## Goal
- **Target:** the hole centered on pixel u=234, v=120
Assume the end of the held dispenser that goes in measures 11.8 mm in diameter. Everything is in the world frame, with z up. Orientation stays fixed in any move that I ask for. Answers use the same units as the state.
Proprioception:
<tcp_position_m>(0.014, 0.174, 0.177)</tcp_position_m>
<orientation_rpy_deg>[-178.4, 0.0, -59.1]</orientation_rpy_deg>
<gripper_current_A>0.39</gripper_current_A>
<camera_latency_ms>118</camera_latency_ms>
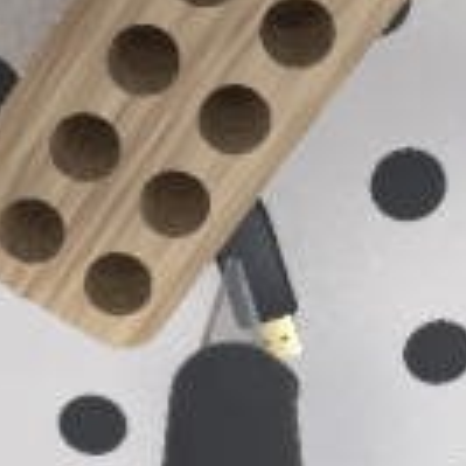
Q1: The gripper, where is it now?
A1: (0.014, 0.174, 0.177)
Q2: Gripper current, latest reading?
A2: 0.39 A
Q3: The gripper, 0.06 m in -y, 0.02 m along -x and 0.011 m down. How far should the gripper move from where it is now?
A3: (-0.020, -0.060, -0.011)
